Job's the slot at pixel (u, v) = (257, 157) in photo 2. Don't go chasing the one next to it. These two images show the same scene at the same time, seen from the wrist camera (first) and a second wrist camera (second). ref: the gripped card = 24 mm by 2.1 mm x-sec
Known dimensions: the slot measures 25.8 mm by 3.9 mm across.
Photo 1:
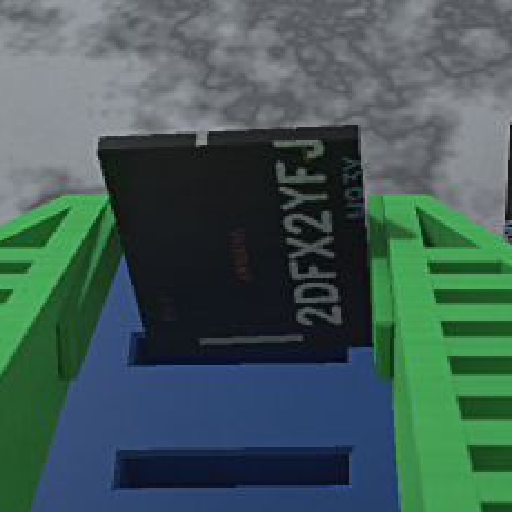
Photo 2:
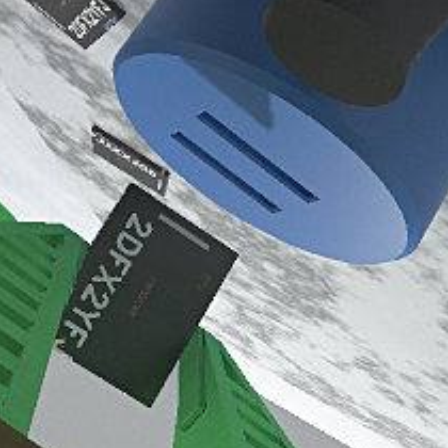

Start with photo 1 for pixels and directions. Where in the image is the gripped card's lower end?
(263, 344)
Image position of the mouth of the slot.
(234, 468)
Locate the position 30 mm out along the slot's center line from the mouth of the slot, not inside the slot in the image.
(212, 304)
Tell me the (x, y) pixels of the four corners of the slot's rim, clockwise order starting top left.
(121, 454), (349, 451), (349, 482), (117, 485)
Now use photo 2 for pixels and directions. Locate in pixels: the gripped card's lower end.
(184, 218)
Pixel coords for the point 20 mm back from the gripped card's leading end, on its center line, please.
(127, 313)
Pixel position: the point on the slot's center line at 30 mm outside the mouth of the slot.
(168, 294)
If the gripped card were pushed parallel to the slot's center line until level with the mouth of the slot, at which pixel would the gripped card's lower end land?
(230, 150)
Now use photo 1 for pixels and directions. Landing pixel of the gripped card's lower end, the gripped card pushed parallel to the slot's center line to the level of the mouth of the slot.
(270, 426)
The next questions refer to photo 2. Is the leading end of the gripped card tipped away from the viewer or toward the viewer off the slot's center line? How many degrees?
0.5° toward
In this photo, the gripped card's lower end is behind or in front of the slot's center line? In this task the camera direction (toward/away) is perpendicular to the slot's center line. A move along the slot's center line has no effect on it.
Behind
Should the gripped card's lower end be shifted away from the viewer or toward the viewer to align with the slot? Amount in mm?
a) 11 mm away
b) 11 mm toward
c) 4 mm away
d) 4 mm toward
d
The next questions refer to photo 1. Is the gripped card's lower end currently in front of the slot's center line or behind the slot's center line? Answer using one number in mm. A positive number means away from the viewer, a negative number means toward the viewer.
5
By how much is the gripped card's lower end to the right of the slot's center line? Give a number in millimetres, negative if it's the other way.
5
